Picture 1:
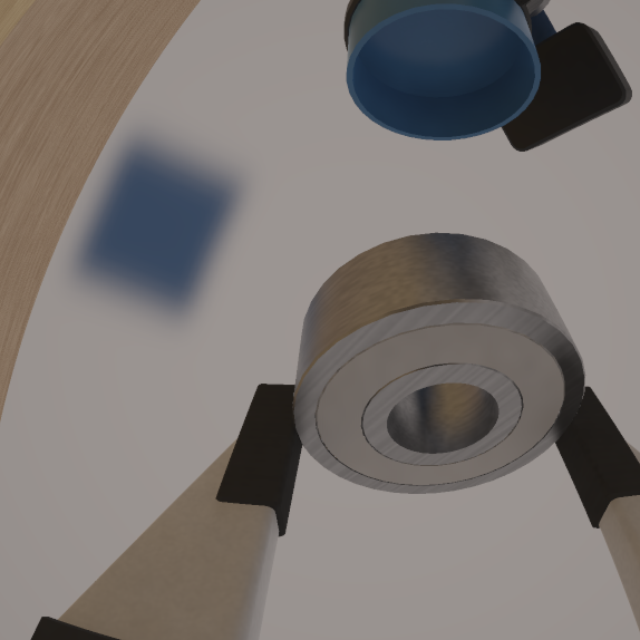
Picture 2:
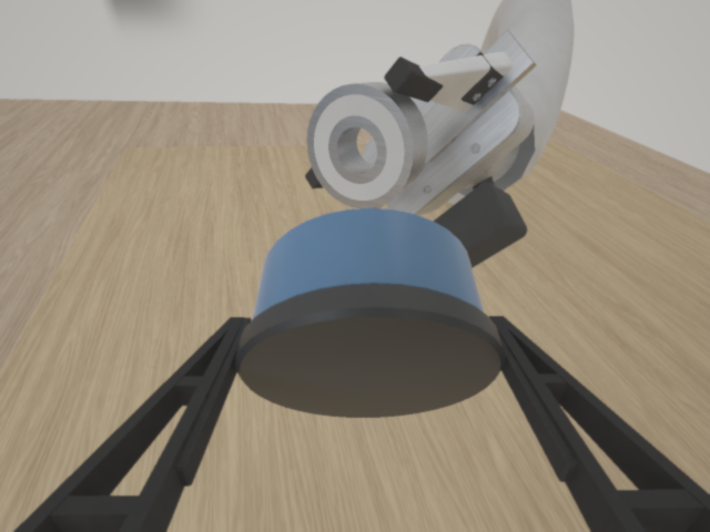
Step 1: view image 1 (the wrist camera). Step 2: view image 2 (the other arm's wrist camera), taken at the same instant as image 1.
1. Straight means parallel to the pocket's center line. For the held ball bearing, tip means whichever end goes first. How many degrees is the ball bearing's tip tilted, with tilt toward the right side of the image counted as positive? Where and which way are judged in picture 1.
-8.0°
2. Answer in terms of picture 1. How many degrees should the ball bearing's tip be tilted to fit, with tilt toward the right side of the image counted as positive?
8.0°
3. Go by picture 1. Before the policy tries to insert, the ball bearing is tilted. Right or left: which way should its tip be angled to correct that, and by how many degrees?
Right, 8.0 degrees
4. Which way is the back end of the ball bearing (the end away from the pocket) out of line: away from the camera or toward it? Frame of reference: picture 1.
Toward it
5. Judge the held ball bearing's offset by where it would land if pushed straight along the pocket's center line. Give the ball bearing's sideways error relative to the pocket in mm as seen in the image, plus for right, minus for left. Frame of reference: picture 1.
-6 mm
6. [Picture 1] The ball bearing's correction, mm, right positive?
6 mm
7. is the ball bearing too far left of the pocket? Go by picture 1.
yes
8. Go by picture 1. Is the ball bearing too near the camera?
Yes
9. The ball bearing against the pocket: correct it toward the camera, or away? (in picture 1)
away
